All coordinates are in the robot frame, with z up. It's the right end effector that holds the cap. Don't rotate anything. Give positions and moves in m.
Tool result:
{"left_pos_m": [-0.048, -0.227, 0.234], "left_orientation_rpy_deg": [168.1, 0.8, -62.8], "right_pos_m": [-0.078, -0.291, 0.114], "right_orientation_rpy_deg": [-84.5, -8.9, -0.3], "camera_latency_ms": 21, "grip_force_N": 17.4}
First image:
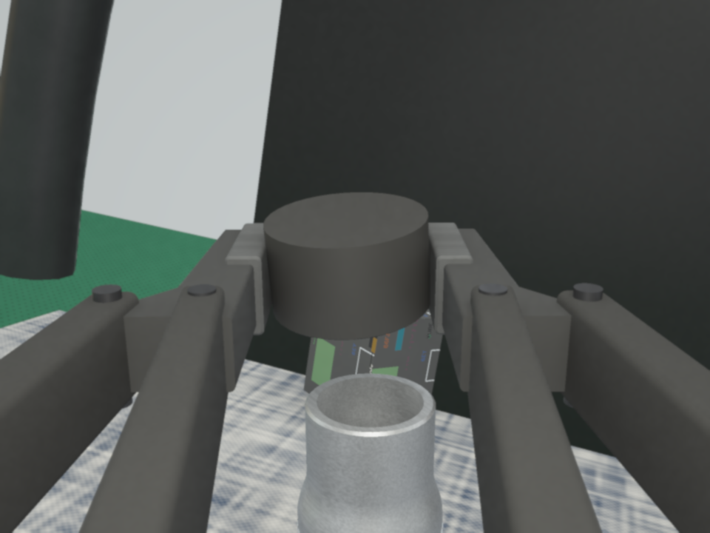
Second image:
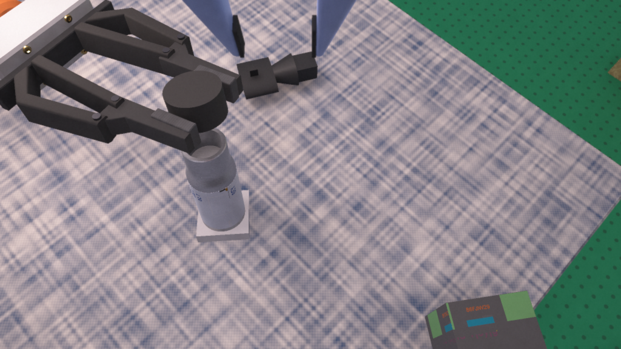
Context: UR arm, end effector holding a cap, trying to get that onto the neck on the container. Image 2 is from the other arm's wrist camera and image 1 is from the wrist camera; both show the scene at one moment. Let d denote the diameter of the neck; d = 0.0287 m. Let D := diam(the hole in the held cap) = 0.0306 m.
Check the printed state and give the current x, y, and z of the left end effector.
[-0.048, -0.227, 0.234]

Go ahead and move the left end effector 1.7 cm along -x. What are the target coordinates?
[-0.065, -0.227, 0.234]
